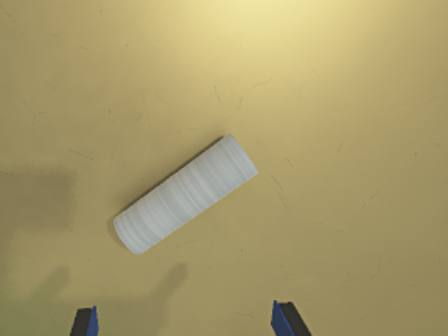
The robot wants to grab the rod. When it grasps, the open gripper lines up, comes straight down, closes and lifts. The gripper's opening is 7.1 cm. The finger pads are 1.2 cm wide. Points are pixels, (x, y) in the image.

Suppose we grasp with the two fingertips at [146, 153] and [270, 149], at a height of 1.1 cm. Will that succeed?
No.
